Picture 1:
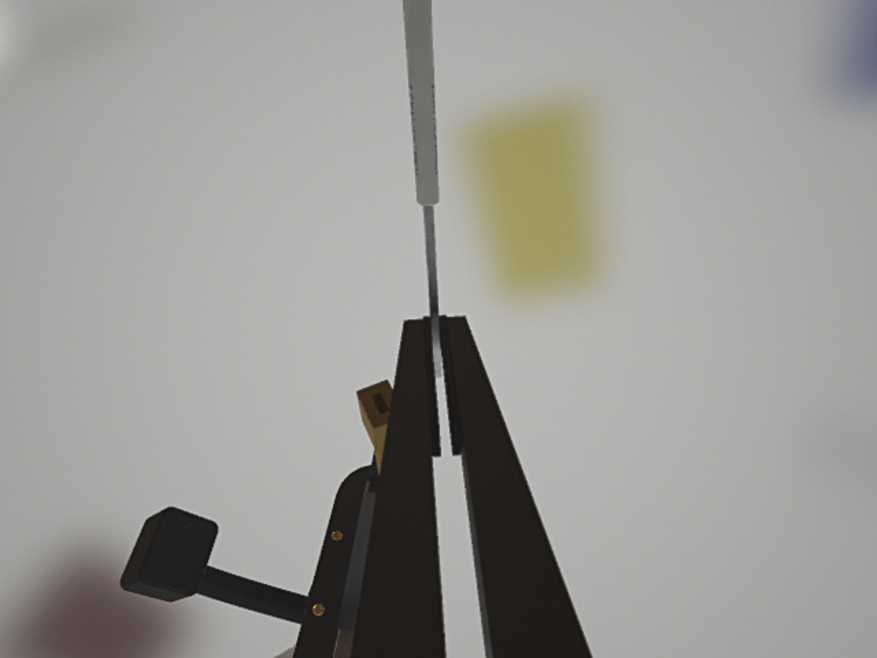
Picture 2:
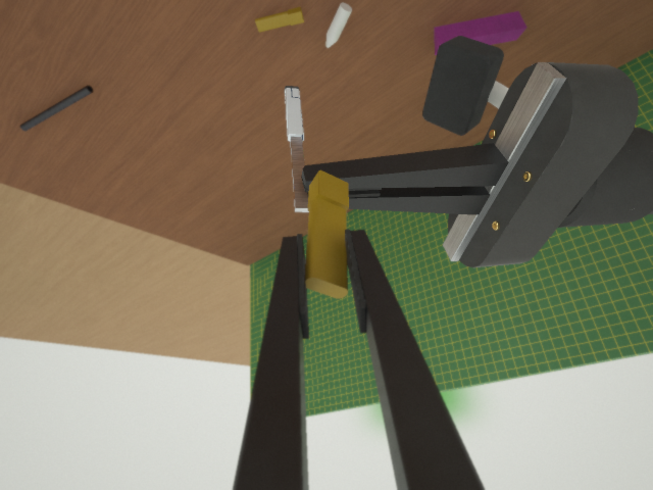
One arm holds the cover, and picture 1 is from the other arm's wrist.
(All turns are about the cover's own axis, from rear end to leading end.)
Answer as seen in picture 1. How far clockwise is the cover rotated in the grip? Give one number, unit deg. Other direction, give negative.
-32

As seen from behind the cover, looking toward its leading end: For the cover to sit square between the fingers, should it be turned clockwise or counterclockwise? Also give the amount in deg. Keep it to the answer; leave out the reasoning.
32° counterclockwise

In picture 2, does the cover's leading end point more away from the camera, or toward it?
Away

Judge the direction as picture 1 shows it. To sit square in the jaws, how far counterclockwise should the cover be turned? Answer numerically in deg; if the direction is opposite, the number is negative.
-32
